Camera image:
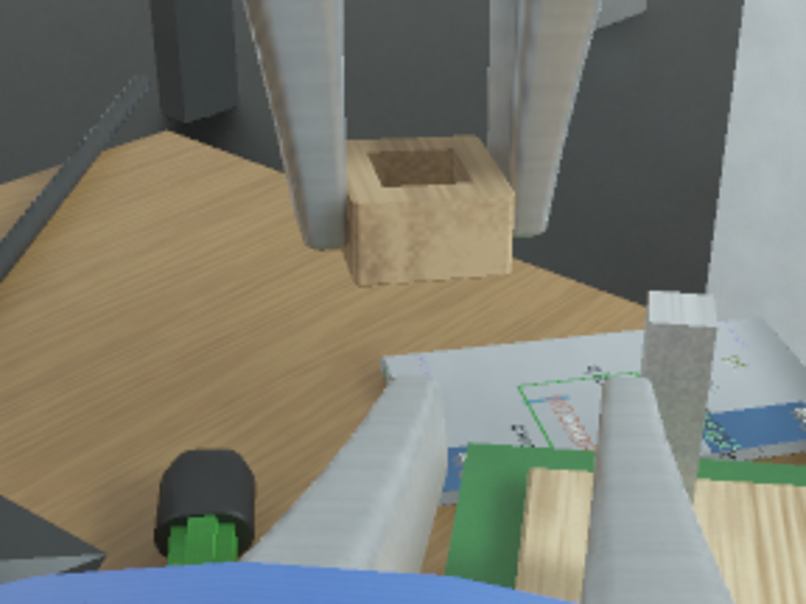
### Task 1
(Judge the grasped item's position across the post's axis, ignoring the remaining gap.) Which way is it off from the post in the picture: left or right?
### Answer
Left
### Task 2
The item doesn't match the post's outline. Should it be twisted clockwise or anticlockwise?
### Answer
clockwise
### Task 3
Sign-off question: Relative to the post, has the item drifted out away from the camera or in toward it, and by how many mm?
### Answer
Out away from the camera, 7.9 mm
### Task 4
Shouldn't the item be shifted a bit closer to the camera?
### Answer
Yes
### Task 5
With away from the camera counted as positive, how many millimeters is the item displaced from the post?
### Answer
7.9 mm
